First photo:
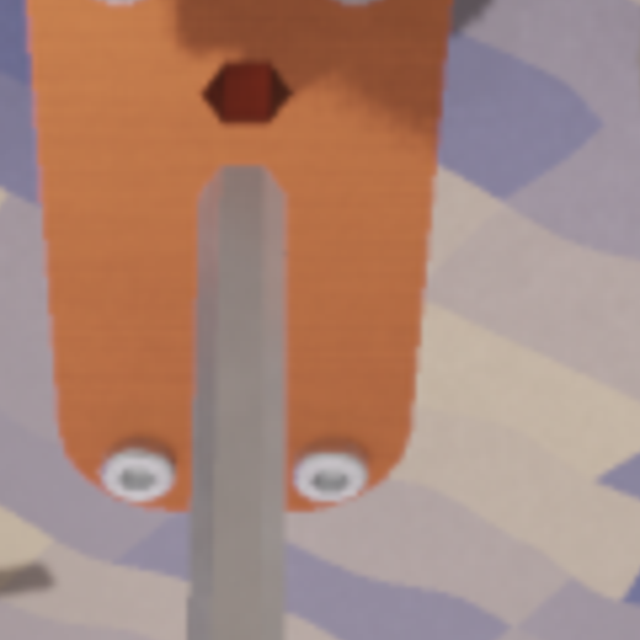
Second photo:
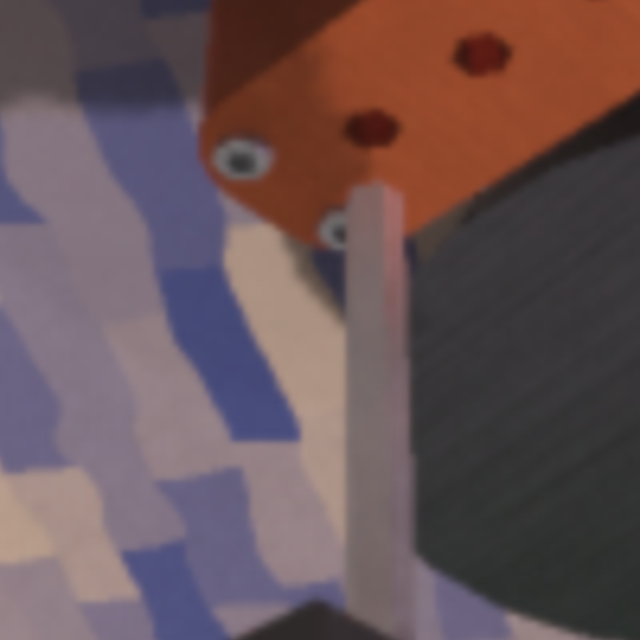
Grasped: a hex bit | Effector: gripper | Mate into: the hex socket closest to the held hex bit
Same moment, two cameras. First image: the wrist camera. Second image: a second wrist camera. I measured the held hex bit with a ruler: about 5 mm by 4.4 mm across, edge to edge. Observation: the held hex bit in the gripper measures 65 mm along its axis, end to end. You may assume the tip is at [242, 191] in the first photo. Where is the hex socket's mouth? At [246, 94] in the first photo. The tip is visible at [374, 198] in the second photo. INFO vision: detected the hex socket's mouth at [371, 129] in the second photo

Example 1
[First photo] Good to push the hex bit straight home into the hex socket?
Yes. It's lined up and straight, so guide it straight in.
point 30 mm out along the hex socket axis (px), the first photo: [242, 477]
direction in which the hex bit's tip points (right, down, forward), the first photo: [0.04, -0.82, 0.57]
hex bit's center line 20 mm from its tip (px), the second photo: [377, 388]
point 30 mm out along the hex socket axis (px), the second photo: [376, 405]
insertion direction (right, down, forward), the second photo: [0.04, -0.66, 0.75]
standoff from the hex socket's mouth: 8 mm
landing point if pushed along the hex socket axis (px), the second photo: [373, 130]
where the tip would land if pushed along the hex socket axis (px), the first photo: [243, 94]
